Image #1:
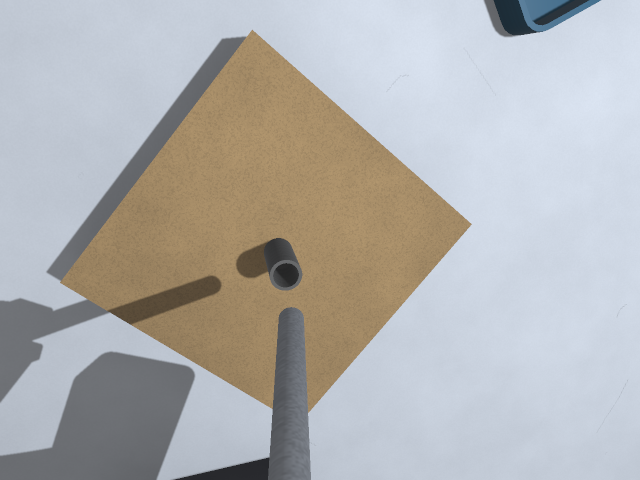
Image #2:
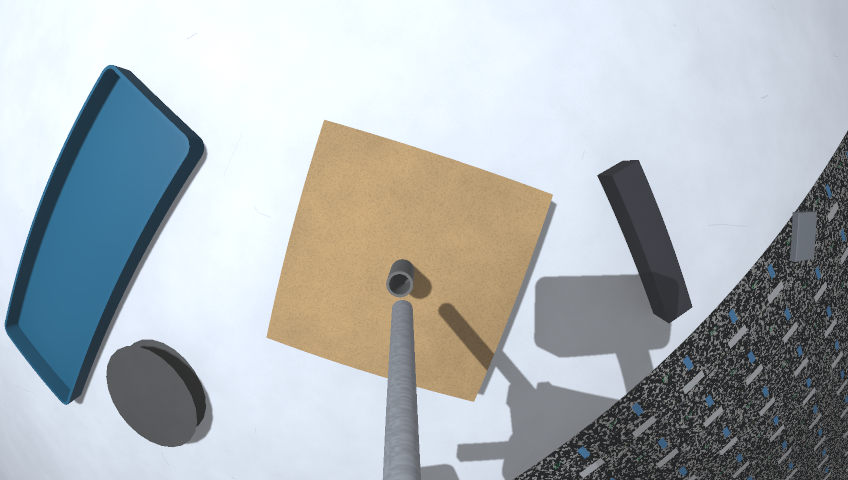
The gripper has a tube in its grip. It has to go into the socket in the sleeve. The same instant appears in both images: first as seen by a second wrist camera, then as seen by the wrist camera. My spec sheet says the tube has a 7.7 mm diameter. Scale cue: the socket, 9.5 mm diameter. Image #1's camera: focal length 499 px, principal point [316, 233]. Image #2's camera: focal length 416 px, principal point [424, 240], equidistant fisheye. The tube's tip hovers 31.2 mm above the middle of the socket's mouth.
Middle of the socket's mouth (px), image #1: [286, 275]
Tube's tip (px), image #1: [291, 318]
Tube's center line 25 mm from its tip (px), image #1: [290, 361]
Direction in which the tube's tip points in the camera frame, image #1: [-0.04, -0.28, 0.96]
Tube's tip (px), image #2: [402, 309]
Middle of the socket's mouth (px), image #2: [399, 284]
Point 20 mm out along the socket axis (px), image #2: [396, 297]
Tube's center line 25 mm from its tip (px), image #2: [402, 343]
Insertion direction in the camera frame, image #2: [0.00, -0.15, 0.99]
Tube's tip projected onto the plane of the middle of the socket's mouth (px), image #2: [405, 287]
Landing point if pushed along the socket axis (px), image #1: [280, 280]
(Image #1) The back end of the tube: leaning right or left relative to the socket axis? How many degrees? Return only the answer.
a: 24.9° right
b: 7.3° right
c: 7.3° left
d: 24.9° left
c
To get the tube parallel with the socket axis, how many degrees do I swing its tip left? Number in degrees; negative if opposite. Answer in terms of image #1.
7.3
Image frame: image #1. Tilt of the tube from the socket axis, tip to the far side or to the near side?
Far side
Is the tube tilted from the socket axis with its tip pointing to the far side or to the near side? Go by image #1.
Far side
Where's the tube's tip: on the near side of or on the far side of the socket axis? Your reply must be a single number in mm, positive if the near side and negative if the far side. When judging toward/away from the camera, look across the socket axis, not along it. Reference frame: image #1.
-1
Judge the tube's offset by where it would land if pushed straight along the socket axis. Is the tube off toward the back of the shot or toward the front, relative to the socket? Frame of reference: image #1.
Toward the back
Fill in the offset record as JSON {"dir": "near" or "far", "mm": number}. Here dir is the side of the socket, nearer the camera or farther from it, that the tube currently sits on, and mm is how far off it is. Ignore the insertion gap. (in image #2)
{"dir": "far", "mm": 1}
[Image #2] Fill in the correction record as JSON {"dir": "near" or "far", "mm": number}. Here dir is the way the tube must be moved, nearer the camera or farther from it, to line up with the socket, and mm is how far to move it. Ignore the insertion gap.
{"dir": "near", "mm": 1}
